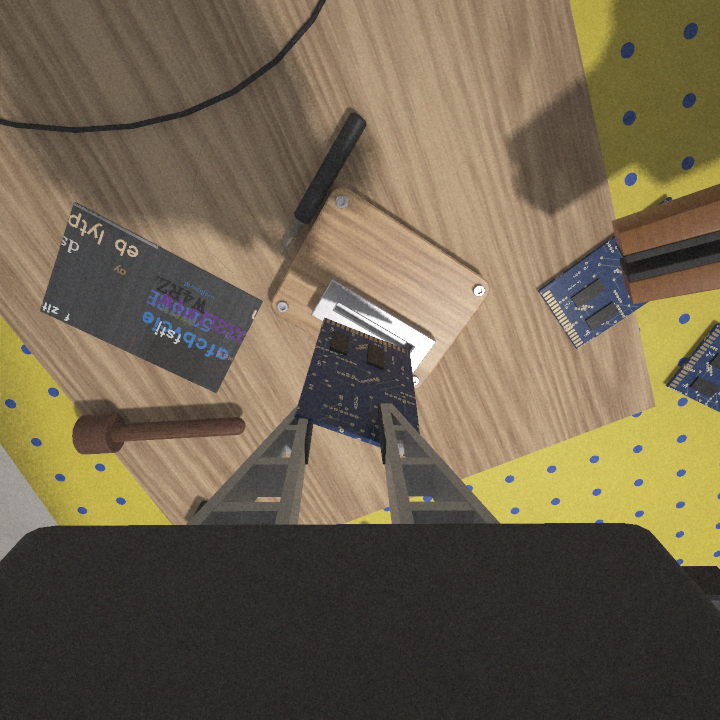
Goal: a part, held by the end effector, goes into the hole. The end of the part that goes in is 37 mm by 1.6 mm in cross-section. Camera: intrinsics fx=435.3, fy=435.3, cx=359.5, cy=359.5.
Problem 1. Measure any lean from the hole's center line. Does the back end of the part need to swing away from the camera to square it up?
No
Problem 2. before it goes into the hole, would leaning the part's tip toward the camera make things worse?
yes
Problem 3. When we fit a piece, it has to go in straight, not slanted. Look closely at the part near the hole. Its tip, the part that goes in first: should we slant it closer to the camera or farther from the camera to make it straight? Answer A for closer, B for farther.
B
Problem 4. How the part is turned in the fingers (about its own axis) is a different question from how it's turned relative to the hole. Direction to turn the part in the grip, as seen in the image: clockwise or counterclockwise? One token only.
counterclockwise
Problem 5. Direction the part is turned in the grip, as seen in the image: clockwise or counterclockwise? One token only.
clockwise
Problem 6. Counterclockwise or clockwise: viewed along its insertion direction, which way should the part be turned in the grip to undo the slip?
It should be turned counterclockwise in the grip.
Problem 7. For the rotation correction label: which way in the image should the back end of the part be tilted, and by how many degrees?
Right, 5°
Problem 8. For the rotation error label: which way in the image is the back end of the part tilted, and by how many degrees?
Left, 5°
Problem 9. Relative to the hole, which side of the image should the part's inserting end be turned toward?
Left
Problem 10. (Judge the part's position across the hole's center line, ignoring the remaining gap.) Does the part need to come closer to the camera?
No.
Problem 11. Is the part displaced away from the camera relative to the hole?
No
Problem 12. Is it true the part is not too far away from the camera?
Yes
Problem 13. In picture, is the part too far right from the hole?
No
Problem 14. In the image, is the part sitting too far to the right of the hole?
No
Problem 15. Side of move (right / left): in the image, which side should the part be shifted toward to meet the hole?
Right
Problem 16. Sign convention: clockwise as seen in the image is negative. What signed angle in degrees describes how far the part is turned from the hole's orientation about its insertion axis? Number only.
9
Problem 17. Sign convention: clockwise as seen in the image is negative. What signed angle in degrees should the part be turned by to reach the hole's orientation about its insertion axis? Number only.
-9
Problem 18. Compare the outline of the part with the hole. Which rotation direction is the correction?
Clockwise
